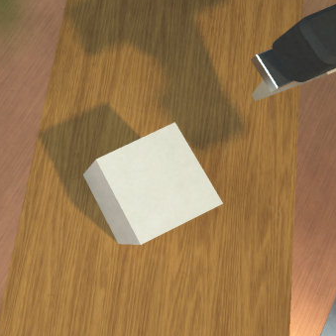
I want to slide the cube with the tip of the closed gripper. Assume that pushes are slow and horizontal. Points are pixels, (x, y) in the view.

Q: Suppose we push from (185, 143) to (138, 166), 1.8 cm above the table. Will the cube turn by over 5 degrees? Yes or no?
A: Yes
